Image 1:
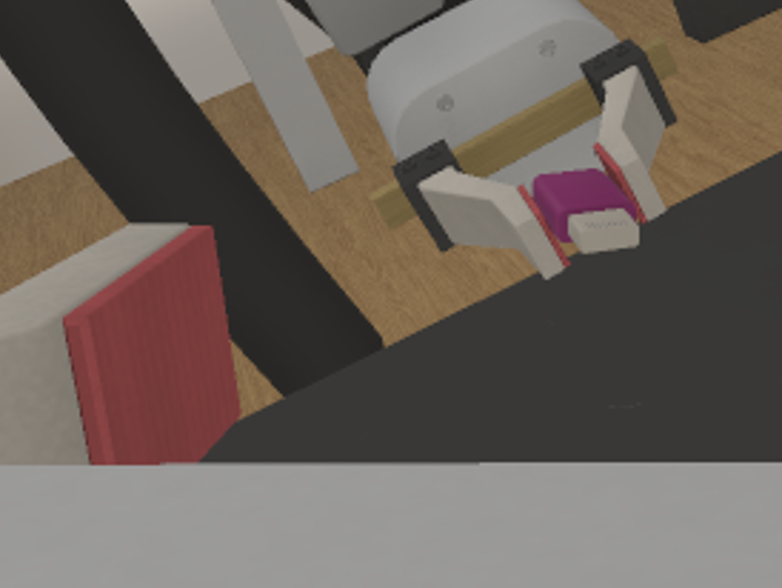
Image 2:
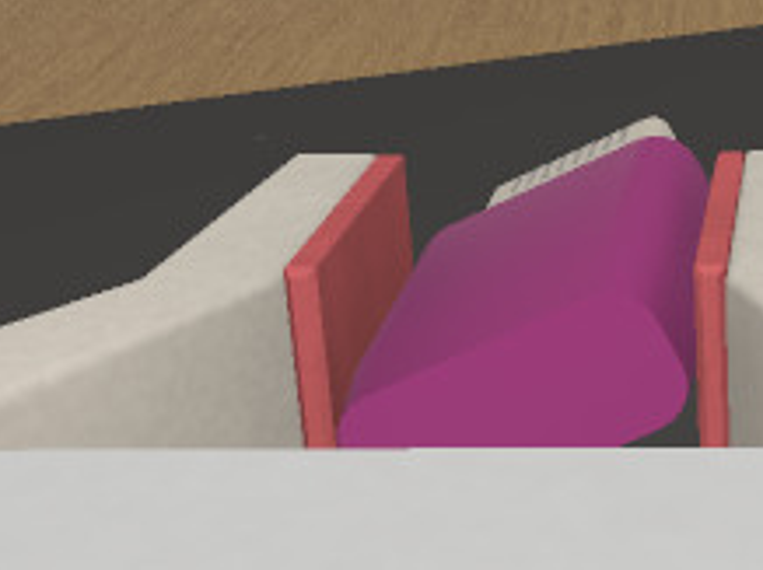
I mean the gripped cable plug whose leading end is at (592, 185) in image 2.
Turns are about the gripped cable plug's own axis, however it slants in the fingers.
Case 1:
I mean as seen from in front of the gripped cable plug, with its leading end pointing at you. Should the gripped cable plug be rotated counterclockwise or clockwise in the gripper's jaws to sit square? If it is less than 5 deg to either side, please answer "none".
counterclockwise
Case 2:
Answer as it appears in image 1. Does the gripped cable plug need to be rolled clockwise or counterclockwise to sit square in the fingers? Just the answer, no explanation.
counterclockwise
